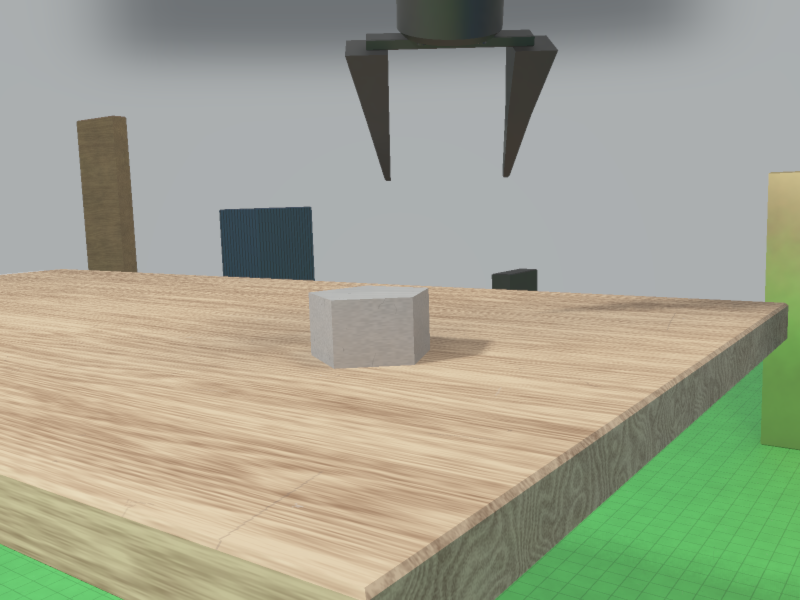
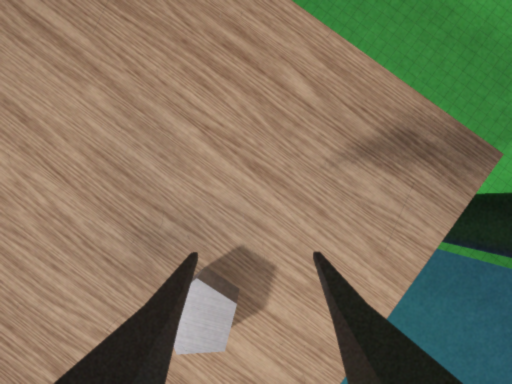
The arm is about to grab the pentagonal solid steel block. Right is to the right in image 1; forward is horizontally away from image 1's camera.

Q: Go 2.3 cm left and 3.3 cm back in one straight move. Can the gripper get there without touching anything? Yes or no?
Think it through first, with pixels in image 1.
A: Path of the gripper's tip: (446, 177) to (411, 177)
Height above the table: 10.0 cm to 10.0 cm
Nothing is in the way.
Answer: Yes
